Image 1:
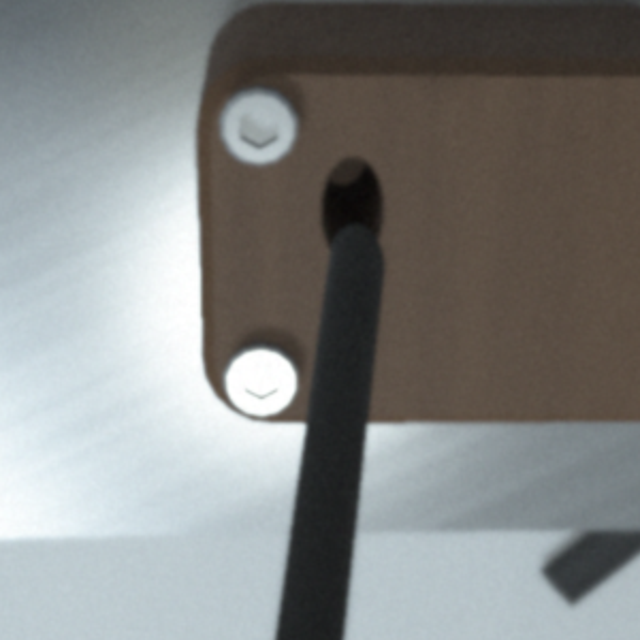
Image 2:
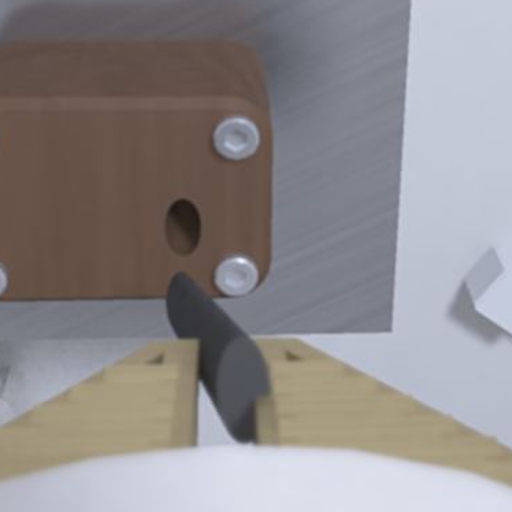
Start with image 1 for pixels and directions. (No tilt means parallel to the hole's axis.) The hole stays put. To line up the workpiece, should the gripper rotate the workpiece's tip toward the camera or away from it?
Rotate the tip 24° away from the camera.
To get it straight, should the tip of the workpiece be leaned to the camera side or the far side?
Lean it 24° to the far side.
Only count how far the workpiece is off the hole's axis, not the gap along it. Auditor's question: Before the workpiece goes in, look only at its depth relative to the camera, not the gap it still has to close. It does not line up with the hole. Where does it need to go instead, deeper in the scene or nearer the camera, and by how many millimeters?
Deeper in the scene, 1.4 mm
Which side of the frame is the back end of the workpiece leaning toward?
Left
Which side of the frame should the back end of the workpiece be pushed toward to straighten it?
Right
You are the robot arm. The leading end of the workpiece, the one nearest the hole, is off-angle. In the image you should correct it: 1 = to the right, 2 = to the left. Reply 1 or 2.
2
